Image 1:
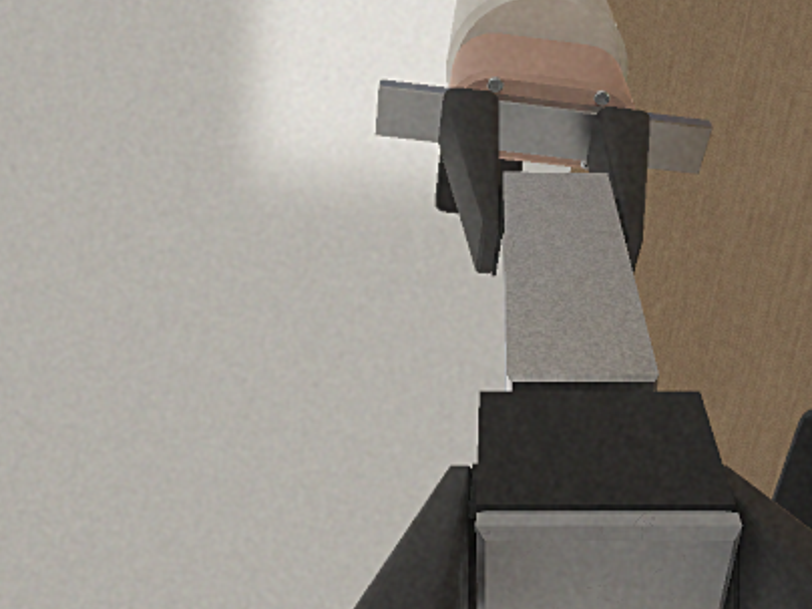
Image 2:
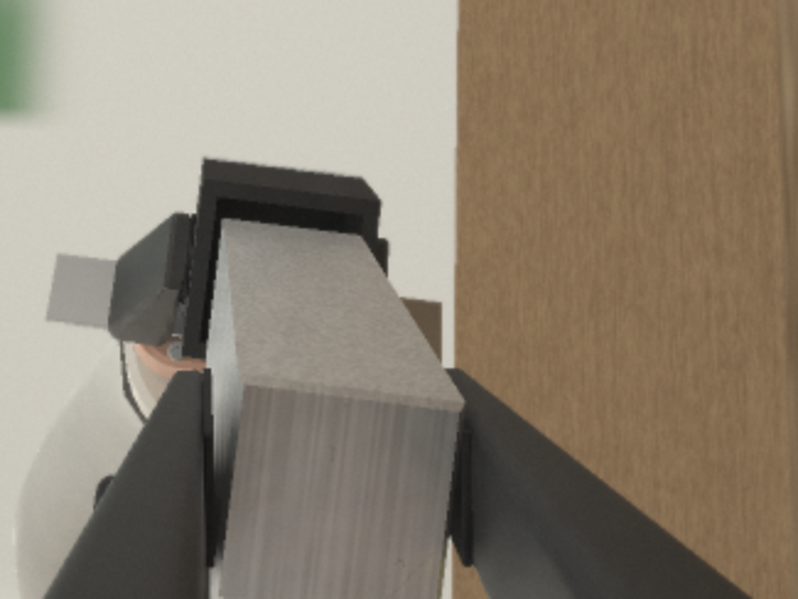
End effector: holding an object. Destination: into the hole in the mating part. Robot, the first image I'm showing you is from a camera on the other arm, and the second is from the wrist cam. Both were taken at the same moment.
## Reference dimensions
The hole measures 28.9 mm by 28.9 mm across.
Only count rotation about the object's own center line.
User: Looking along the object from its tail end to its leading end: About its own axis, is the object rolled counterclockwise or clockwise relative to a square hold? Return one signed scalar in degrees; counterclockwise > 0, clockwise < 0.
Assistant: -8
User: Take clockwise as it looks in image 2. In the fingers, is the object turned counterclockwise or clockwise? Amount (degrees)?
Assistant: Clockwise, 8°
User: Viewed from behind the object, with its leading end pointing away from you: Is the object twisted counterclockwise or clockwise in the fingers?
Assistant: Clockwise
